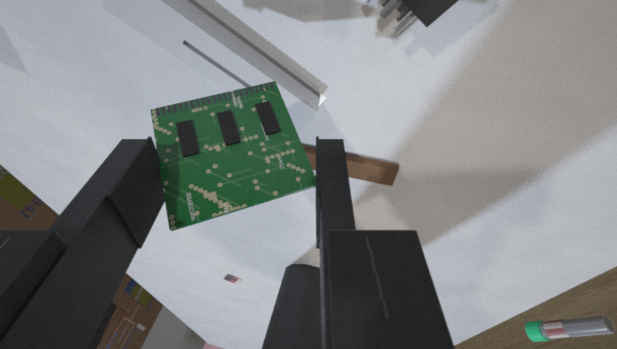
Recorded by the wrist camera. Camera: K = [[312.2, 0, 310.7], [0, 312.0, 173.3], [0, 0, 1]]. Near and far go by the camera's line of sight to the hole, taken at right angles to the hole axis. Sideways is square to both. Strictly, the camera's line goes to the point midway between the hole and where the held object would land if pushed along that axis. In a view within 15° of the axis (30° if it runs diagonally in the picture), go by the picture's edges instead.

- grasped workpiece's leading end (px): x=215, y=95

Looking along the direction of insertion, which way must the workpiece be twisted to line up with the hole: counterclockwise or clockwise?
clockwise

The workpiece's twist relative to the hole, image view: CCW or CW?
CCW

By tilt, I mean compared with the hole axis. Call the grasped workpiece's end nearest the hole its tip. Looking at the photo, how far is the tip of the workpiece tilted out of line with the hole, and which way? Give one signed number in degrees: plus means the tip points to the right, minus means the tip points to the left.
-34°
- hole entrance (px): x=231, y=75
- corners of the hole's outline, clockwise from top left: x=184, y=39, x=276, y=103, x=274, y=106, x=182, y=43
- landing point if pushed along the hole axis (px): x=237, y=66

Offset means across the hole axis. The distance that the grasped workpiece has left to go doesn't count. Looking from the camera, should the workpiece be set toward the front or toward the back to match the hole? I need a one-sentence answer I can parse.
It should be set toward the back.

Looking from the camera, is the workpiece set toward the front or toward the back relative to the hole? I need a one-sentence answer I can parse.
It is set toward the front.
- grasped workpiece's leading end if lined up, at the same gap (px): x=209, y=105
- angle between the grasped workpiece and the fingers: 29°
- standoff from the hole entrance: 28 mm
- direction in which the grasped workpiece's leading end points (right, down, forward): [-0.34, -0.83, 0.44]
